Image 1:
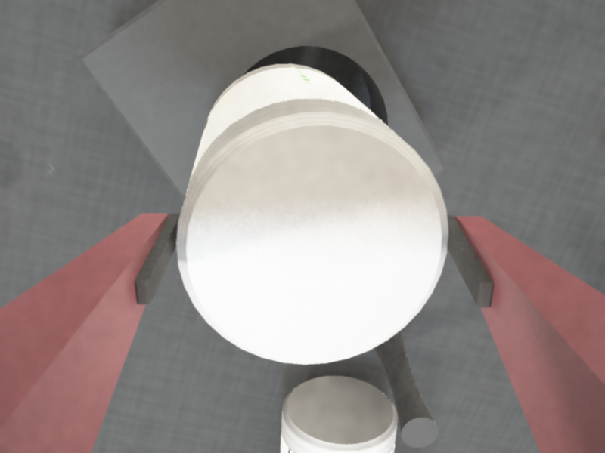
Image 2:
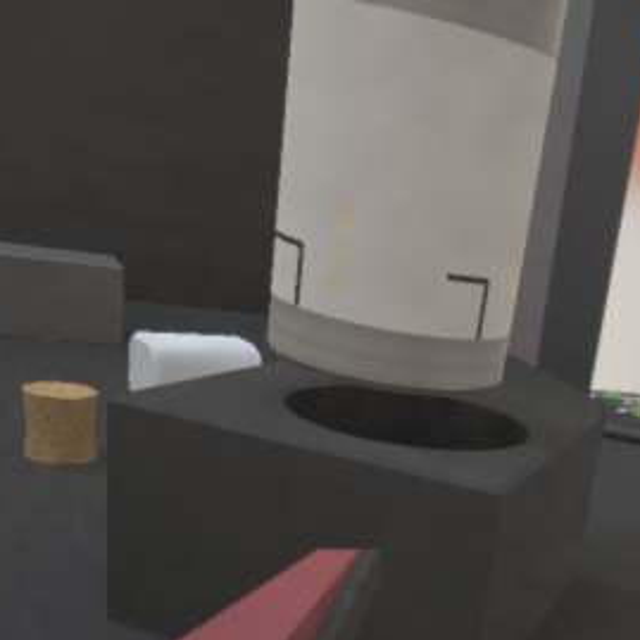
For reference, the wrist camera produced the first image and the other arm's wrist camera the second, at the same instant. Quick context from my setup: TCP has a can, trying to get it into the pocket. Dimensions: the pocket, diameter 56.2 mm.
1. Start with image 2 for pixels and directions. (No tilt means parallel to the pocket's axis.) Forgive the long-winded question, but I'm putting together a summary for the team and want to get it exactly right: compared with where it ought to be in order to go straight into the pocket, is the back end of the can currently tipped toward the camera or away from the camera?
Toward
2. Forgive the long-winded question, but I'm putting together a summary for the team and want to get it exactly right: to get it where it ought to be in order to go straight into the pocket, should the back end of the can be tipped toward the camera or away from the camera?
Away
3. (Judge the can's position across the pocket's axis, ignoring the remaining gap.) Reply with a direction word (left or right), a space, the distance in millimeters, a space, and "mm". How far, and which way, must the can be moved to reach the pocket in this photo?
right 6.5 mm
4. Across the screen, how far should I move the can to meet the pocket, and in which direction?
6.5 mm to the right
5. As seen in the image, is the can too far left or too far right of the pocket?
Too far left
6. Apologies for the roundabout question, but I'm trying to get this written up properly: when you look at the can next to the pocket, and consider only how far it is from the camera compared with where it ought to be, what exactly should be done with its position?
Move it closer to the camera
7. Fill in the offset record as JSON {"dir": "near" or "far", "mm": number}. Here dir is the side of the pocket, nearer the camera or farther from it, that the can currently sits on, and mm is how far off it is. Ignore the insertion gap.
{"dir": "far", "mm": 4.3}
